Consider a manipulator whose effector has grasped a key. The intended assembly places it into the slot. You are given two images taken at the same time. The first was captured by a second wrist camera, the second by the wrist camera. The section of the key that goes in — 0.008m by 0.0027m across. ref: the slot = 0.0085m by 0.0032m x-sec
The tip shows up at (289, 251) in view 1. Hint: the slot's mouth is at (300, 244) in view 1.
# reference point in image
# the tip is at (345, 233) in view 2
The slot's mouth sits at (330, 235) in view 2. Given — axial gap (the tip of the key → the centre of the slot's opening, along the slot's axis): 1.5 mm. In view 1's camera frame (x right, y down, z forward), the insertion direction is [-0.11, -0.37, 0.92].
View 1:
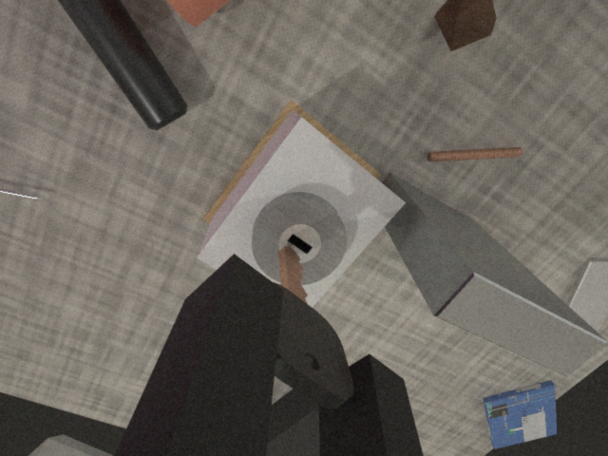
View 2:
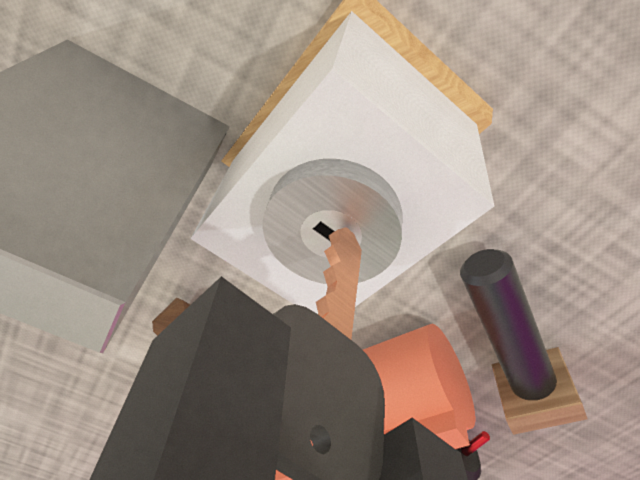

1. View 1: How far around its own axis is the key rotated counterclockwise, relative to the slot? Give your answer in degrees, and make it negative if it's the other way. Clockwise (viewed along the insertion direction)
-5
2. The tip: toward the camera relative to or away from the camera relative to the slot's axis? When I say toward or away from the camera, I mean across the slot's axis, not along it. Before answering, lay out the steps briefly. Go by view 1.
View 1: tip at (289, 251), slot at (300, 244)
View 2: tip at (345, 233), slot at (330, 235)
Let g be the gap along the axis, d the offset away from view 1's camera, and s the offset to the right in view 1
s ≈ -3.8 mm
In view 1 it looks 1.8 mm out along the axis: 0.42 g + 0.91 d + 0.04 s = 1.8
In view 2 it looks -1.0 mm out along the axis: 0.64 g - 0.73 d + 0.23 s = -1.0
Solving: g = 1.5 mm, d = 1.5 mm
So: Away
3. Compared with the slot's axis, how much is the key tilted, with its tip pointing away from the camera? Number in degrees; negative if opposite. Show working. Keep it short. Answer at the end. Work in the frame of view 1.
If it were straight, the key would be seen about 26° from end-on
It's seen about 28° from end-on
Its rear end leans 28 - 26 = 2° away from the camera, so its tip points toward the camera
So: -2
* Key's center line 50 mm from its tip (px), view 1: (306, 369)
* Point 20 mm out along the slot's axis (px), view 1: (306, 273)
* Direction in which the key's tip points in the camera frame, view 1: [-0.10, -0.40, 0.91]
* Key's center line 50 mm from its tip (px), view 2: (311, 446)
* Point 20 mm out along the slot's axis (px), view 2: (318, 299)
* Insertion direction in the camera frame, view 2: [0.14, -0.63, 0.76]
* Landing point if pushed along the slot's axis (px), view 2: (346, 229)
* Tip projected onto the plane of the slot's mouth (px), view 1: (289, 249)
